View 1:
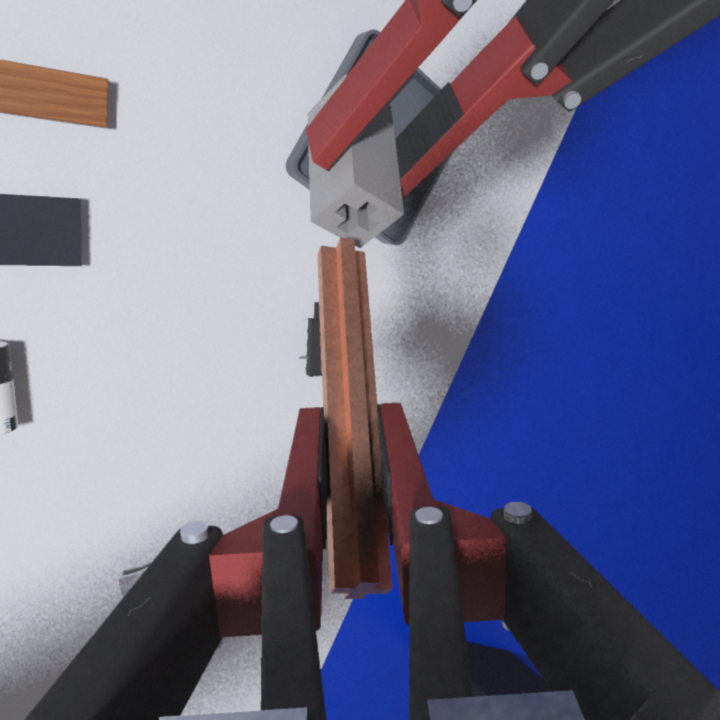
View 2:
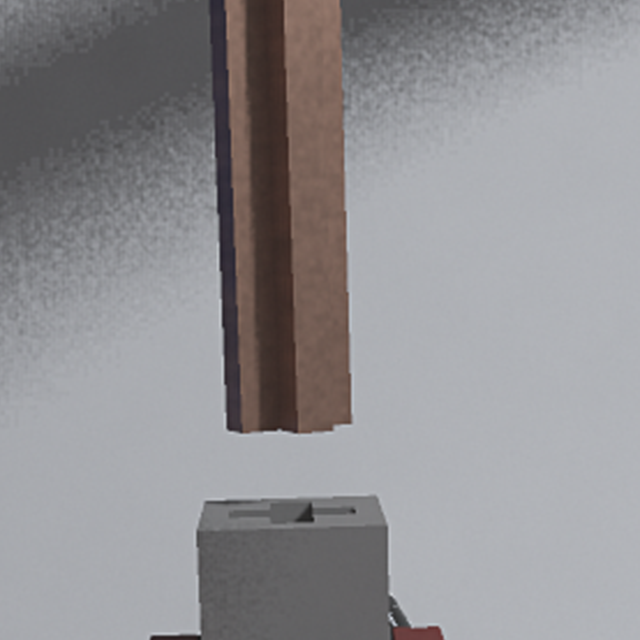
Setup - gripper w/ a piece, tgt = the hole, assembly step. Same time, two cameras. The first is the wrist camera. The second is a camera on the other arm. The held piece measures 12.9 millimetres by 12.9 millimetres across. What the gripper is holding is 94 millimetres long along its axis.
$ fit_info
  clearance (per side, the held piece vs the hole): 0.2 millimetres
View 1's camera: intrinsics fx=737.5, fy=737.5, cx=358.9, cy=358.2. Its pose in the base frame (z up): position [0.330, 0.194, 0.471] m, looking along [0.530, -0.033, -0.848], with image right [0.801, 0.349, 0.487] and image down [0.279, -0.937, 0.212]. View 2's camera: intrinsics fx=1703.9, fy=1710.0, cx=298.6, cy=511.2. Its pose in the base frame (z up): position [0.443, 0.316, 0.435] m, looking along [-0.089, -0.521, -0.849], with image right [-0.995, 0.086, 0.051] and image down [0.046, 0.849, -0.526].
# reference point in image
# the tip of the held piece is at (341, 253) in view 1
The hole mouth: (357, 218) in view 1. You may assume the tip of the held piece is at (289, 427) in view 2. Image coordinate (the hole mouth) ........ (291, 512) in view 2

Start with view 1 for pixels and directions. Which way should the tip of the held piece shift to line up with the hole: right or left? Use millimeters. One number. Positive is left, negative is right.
-5

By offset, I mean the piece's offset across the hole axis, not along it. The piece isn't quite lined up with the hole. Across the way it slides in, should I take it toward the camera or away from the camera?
toward

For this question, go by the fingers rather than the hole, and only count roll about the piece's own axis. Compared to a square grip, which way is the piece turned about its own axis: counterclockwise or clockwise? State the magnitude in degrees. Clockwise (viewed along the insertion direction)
clockwise, 17°

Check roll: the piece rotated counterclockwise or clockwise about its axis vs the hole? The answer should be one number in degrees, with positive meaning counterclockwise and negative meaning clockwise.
25
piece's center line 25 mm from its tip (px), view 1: (345, 325)
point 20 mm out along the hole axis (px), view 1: (361, 273)
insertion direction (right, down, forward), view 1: [-0.06, -0.85, 0.53]
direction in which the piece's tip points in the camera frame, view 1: [-0.06, -0.85, 0.53]
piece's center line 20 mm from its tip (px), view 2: (283, 236)
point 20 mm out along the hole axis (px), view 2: (285, 317)
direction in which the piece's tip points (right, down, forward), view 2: [0.03, 0.99, 0.16]
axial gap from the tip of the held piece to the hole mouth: 8 mm
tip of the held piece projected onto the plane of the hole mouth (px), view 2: (291, 500)
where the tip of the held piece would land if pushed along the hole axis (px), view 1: (340, 231)

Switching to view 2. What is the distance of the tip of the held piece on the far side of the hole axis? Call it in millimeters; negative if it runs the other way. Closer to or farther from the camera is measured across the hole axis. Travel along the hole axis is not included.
7
